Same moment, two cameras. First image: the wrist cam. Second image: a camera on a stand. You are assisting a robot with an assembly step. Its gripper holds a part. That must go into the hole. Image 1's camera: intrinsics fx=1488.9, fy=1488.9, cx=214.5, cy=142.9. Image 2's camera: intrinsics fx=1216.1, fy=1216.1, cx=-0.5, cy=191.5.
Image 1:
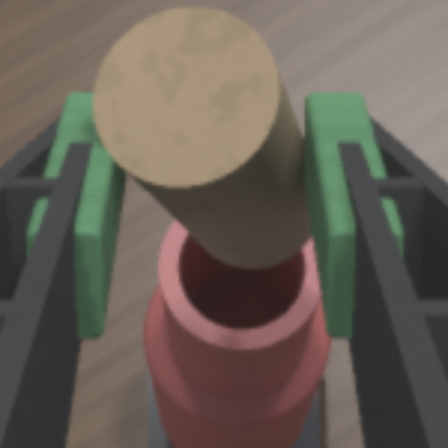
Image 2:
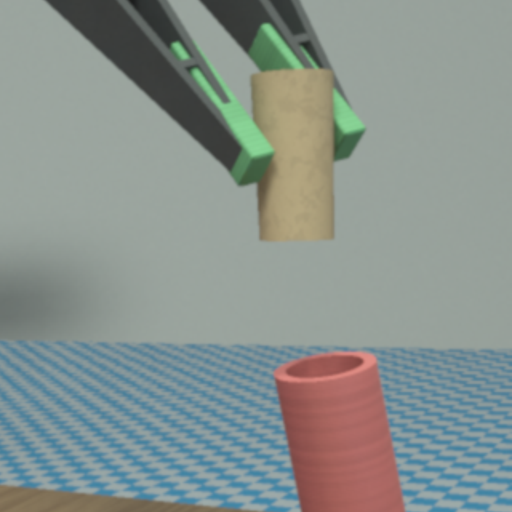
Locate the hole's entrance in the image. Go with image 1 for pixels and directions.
(241, 266)
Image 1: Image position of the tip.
(255, 201)
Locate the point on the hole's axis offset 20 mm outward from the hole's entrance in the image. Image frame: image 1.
(244, 228)
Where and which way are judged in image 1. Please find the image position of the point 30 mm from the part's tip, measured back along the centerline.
(203, 123)
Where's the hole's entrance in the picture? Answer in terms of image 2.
(324, 366)
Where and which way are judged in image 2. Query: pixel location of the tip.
(296, 239)
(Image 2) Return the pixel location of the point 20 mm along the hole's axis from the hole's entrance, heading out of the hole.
(308, 283)
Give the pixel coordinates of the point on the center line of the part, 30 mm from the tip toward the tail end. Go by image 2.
(292, 111)
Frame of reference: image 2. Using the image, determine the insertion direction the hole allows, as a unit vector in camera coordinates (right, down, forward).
[0.21, 0.98, 0.08]
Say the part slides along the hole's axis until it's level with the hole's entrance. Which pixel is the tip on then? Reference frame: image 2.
(321, 367)
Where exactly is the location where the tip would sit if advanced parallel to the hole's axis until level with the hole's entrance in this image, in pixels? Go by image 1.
(249, 264)
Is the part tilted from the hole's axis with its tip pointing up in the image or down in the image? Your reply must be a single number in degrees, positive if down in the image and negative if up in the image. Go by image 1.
-1
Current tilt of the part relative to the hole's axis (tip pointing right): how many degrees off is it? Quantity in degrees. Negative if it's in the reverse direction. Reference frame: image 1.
12
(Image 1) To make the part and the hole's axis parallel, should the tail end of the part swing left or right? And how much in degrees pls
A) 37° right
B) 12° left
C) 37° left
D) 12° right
D
